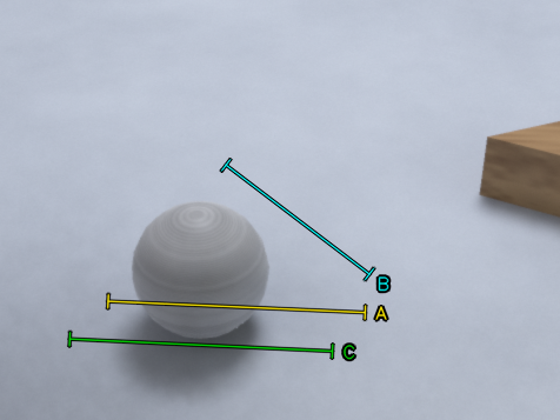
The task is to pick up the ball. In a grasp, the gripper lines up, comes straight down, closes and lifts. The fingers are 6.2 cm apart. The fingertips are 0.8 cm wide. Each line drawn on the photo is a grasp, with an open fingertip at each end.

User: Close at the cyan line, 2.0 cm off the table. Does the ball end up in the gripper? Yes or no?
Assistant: No
